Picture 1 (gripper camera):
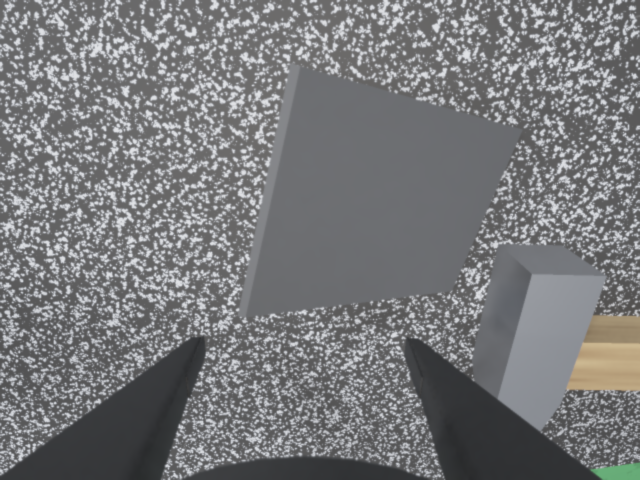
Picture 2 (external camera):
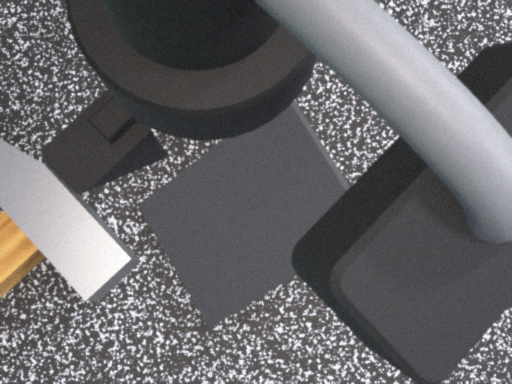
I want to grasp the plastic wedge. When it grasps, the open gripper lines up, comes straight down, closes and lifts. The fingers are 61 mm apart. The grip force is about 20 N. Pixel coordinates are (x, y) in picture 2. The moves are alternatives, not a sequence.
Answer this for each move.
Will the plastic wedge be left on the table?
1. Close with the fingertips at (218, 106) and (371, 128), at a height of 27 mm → Yes
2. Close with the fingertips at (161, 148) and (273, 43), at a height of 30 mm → Yes
